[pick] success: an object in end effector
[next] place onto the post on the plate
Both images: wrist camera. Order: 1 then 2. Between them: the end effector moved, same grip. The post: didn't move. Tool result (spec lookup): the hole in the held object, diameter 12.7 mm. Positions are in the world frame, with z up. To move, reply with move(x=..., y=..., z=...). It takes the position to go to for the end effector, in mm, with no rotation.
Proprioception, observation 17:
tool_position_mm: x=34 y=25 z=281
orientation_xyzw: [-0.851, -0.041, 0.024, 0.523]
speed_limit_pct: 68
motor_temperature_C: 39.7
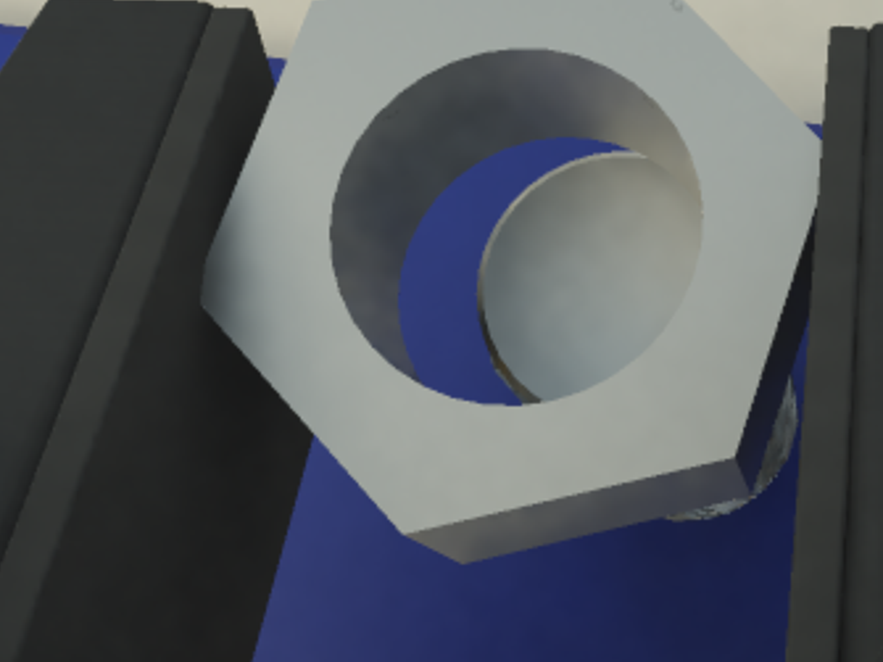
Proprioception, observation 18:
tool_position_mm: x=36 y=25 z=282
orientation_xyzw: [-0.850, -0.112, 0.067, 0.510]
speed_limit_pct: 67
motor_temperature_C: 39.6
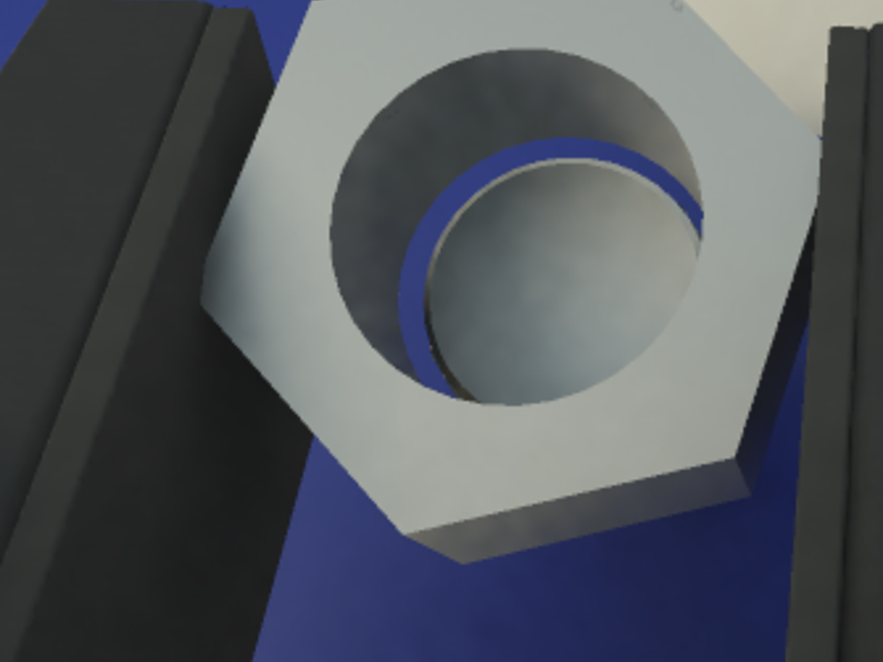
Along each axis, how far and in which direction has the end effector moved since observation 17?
x=2 y=0 z=1
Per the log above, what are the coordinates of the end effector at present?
x=36 y=25 z=282
